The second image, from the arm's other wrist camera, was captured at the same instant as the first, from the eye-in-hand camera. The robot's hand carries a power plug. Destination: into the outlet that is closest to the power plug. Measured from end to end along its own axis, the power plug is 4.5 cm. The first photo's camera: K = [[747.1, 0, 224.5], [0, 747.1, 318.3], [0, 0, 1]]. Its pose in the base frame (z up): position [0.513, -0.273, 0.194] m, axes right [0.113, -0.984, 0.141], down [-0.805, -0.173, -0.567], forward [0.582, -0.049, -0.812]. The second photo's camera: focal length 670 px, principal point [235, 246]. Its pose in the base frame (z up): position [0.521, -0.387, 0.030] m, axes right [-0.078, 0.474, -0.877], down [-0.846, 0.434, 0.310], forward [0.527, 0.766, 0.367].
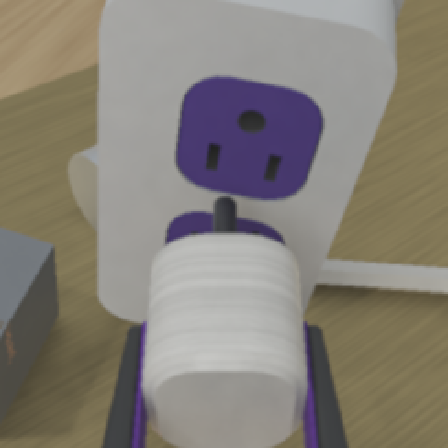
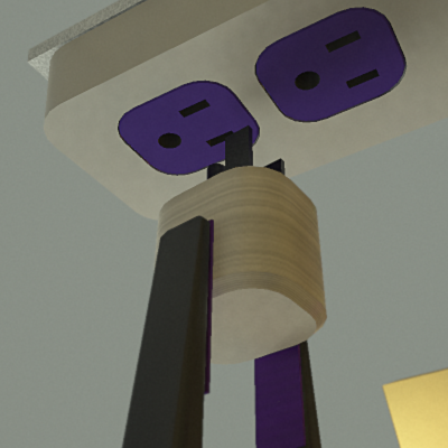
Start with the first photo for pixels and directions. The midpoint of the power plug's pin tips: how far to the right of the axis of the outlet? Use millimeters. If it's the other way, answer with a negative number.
-2.1

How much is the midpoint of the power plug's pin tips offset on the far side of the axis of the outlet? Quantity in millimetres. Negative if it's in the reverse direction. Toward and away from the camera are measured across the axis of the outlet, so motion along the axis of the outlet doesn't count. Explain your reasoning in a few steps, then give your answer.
The first photo: leading end at [225, 223], outlet at [246, 144]
The second photo: leading end at [237, 158], outlet at [190, 132]
Let g be the gap along the axis, d the offset away from the first photo's camera, and s the offset to the right in the first photo
s ≈ -2.1 mm
In the first photo it looks 16.5 mm out along the axis: 0.66 g + 0.75 d + 0.01 s = 16.5
In the second photo it looks 6.4 mm out along the axis: 0.75 g - 0.35 d - 0.56 s = 6.4
Solving: g = 12.2 mm, d = 11.3 mm
So: 11.3

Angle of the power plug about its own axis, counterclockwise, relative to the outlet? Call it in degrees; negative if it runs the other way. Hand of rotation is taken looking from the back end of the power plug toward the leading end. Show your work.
Across its leading end, its midline runs from [190, 223] to [259, 223]
Matched to the outlet, that would run from [190, 220] to [258, 227]
So it's rolled about 8° counterclockwise
So: 8

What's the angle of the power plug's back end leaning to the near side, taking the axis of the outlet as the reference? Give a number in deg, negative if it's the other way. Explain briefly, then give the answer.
If it were straight, the power plug would be seen about 47° from end-on
It's seen about 46° from end-on
Its back end leans 47 - 46 = 1° to the near side, so its leading end points to the far side
So: 1

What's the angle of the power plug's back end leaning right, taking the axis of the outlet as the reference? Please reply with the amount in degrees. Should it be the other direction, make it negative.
6

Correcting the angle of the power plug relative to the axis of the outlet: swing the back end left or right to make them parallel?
Left
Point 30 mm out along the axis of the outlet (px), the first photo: [231, 255]
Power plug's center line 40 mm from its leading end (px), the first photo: [225, 389]
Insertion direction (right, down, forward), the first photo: [0.11, -0.81, 0.58]
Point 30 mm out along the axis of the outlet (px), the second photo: [195, 234]
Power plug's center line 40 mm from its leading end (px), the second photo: [237, 307]
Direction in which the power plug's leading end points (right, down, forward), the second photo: [0.00, -0.80, 0.60]
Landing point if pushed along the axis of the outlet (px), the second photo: [233, 118]
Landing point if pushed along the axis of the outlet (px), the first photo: [231, 182]
